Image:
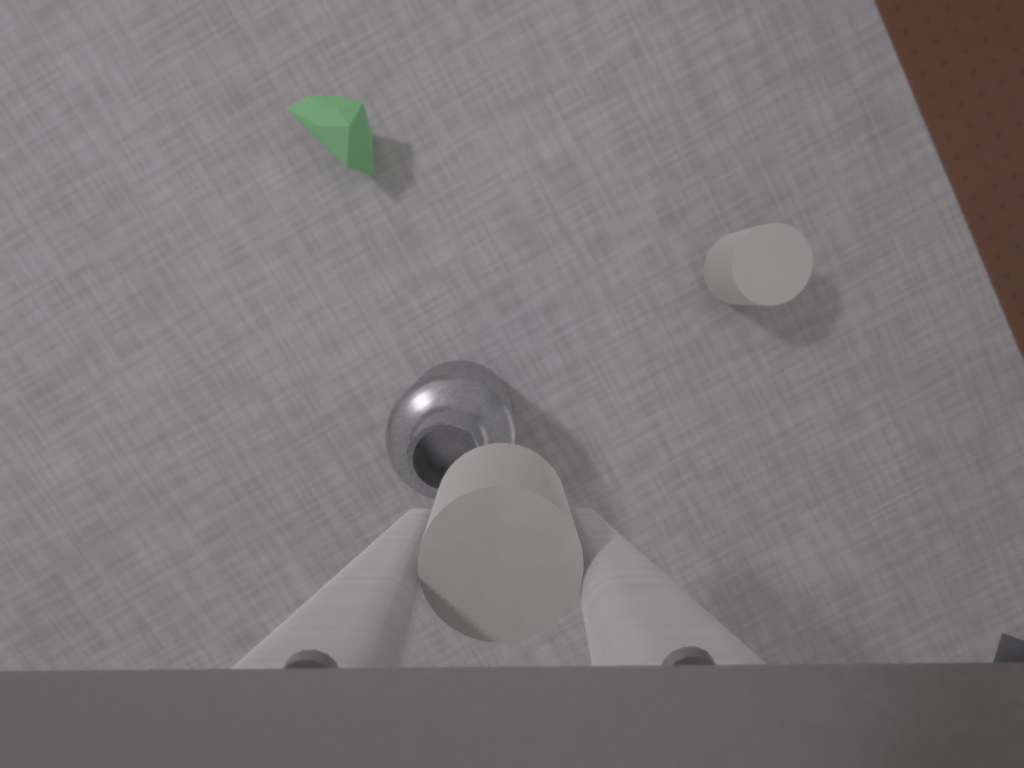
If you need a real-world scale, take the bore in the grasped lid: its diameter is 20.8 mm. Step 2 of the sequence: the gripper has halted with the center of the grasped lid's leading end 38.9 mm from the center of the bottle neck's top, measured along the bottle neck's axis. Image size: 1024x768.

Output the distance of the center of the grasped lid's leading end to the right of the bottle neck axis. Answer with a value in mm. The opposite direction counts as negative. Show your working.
Leading end at (501, 505), bottle neck at (443, 459)
Gap along the axis ≈ 38.9 mm
Pushed straight on, it lands at (501, 453)
Its miss has a component of 55.3 px right
Scale that way ≈ 3.88 px/mm
Offset = 55.3 / 3.88 = 14.3 mm
Final answer: 14.3
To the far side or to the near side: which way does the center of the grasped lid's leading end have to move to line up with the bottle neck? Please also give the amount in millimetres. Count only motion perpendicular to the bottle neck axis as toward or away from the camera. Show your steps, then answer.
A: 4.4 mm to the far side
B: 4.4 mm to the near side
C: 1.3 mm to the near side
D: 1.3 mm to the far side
Leading end at (501, 505), bottle neck at (443, 459)
Gap along the axis ≈ 38.9 mm
Pushed straight on, it lands at (501, 453)
Its miss has a component of 16.4 px to the near side
Scale that way ≈ 3.77 px/mm
Offset = 16.4 / 3.77 = 4.4 mm
Final answer: A
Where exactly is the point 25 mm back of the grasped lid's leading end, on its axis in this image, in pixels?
(500, 563)
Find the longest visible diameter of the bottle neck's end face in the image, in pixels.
75 px
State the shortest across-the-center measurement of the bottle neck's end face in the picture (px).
72 px
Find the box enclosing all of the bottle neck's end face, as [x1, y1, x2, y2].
[405, 422, 481, 495]
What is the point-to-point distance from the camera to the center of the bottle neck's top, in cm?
15.5 cm
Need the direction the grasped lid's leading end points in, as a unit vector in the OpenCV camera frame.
[-0.02, -0.15, 0.99]
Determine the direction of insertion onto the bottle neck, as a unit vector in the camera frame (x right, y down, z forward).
[-0.02, -0.14, 0.99]
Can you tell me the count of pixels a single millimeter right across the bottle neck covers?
3.9
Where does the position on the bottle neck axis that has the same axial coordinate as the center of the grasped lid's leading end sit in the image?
(424, 514)
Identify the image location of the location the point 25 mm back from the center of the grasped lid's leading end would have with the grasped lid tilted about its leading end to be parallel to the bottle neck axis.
(501, 562)
